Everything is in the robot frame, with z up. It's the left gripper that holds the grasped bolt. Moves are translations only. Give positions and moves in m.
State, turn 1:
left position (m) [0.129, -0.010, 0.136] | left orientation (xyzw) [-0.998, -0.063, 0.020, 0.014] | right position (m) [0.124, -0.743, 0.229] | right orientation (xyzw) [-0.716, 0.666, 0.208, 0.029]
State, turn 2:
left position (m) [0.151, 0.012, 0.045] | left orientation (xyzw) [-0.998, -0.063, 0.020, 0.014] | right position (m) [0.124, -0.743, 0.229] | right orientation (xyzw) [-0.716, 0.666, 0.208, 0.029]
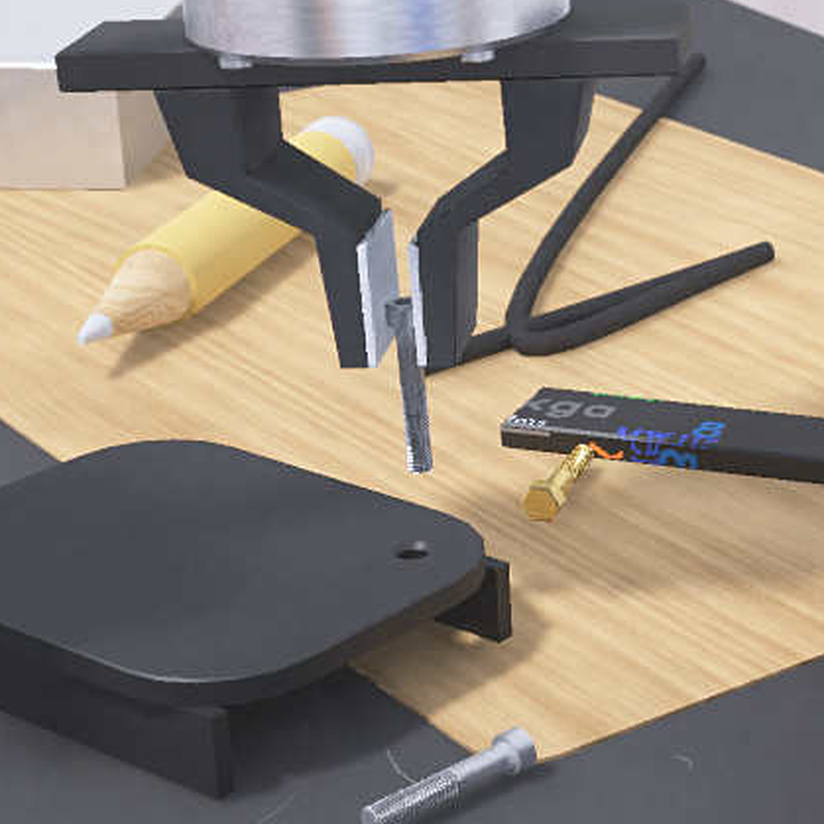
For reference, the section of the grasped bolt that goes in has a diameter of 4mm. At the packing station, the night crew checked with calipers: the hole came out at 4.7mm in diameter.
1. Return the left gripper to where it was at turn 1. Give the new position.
[0.129, -0.010, 0.136]
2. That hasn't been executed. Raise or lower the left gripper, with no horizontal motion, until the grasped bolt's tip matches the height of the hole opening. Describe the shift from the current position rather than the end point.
[0.000, 0.000, -0.008]
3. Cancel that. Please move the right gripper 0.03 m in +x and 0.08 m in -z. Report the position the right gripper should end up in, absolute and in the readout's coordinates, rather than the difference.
[0.154, -0.743, 0.149]
